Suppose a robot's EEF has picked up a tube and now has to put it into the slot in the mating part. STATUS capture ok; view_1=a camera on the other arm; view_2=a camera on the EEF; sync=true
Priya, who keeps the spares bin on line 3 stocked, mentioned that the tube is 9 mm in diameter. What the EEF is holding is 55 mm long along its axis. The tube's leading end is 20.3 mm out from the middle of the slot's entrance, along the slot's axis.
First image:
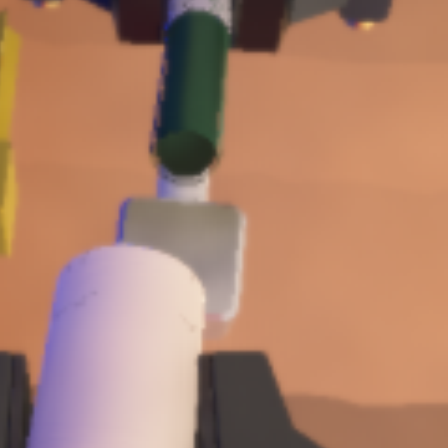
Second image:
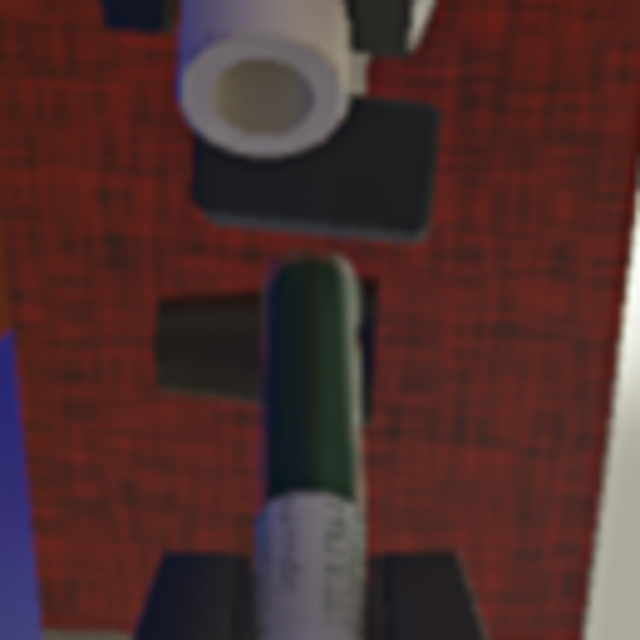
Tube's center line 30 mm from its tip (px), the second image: (309, 549)
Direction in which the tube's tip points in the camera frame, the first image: [-0.11, 0.77, -0.63]
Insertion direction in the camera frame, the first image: [-0.11, 0.84, -0.53]
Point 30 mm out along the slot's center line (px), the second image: (257, 355)
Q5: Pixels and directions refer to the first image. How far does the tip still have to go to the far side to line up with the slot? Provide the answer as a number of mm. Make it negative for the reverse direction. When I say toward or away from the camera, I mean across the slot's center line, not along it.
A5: 2.0
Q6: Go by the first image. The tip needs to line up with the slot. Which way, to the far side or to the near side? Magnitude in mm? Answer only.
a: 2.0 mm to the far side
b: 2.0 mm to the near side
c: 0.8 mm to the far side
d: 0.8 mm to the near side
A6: a
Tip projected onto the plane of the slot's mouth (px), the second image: (309, 112)
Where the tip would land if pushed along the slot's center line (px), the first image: (172, 286)
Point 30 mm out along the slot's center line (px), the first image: (152, 114)
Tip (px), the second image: (309, 278)
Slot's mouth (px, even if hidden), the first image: (130, 293)
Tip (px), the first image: (184, 159)
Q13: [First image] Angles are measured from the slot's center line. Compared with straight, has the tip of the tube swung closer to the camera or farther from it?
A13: closer
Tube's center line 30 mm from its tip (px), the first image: (198, 30)
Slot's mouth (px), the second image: (262, 98)
